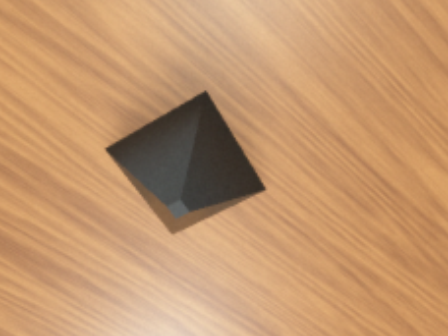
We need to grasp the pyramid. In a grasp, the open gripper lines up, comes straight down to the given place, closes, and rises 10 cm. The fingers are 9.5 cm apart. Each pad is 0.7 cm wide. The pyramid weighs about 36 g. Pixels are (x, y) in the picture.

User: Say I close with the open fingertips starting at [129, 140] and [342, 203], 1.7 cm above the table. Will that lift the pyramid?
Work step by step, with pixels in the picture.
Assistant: Way in: clear.
The fingers overlap it by 1.1 cm from their tips.
They meet a corner or a slope.
That's too steep for friction to hold.
Answer: No
